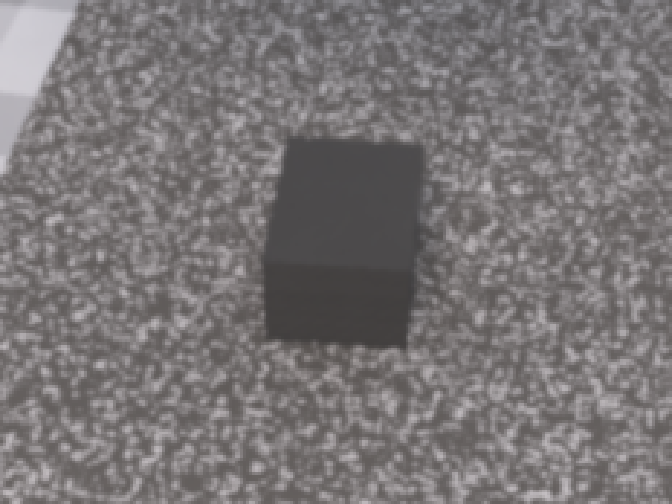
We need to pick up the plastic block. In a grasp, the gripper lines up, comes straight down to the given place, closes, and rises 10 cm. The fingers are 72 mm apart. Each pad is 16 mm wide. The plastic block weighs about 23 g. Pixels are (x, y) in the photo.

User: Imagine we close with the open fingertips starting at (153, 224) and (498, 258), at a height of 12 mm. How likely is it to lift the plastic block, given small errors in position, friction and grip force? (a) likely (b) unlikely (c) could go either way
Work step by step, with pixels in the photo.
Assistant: Way in: clear.
The fingers overlap it by 10 mm from their tips.
Width at the pads: 28 mm
Once gripped, the pads press on it head-on.
Weight: about 23 g
Center of mass: (346, 240), 2 mm horizontally from the middle of where it's gripped
The pads can hold that.
Answer: a
